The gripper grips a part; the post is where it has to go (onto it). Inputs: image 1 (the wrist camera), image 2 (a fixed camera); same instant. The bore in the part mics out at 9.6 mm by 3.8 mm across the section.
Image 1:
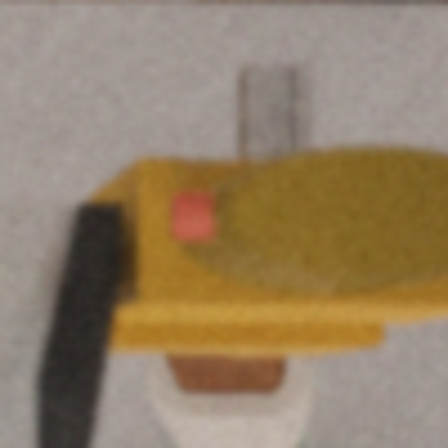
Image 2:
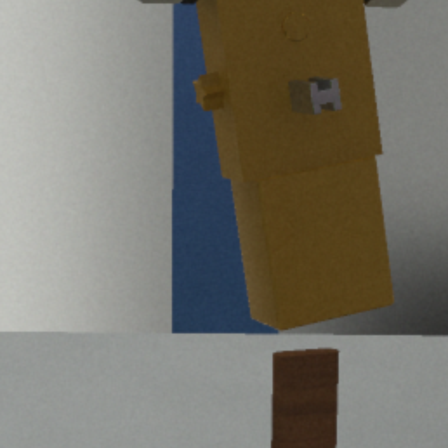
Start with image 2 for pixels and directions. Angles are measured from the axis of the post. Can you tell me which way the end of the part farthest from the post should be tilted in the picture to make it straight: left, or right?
Right
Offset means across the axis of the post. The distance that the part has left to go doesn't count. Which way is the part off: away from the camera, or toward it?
toward
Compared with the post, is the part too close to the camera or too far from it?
Too close
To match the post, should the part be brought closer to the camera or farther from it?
Farther
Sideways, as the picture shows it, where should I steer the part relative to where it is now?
Further left
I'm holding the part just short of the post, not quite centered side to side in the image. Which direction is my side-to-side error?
Rightward.
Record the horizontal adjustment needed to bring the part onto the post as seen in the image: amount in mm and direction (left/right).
2.0 mm left
